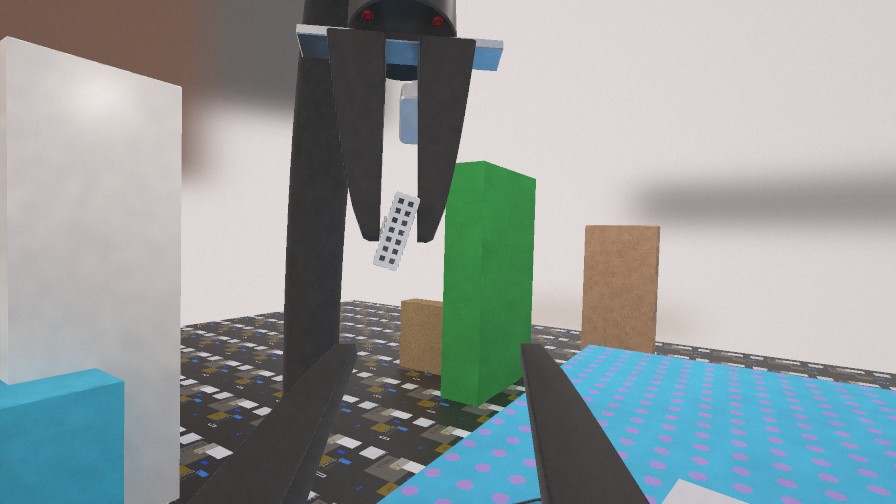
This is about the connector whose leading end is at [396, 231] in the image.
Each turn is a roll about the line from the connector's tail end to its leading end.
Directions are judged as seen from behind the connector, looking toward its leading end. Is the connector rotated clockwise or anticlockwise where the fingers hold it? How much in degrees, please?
17 degrees anticlockwise
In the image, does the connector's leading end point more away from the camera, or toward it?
toward
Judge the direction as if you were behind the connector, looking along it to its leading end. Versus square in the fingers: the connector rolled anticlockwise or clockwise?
anticlockwise
